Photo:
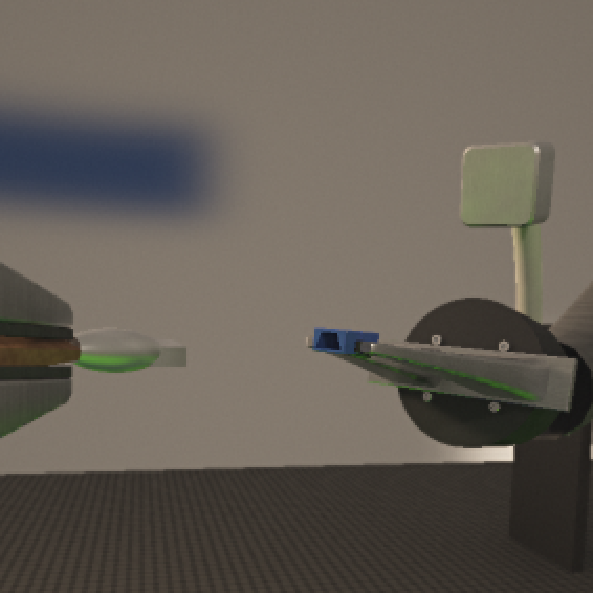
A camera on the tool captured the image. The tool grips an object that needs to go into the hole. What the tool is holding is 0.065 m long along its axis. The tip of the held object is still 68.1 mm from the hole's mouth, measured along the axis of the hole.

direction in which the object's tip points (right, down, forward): [0.62, -0.03, 0.78]
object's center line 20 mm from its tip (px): (114, 350)
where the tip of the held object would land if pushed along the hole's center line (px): (327, 355)
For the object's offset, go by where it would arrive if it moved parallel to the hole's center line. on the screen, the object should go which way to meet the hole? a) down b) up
b
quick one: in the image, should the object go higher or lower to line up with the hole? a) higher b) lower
a
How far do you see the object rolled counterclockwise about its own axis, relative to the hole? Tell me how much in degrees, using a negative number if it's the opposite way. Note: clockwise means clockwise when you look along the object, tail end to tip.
-15
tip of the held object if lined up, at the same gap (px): (178, 332)
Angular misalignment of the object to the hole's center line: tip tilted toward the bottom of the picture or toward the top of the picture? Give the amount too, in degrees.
0°
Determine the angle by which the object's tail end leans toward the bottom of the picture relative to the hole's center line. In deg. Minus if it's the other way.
0
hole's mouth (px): (328, 340)
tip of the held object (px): (177, 351)
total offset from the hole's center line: 4.9 mm
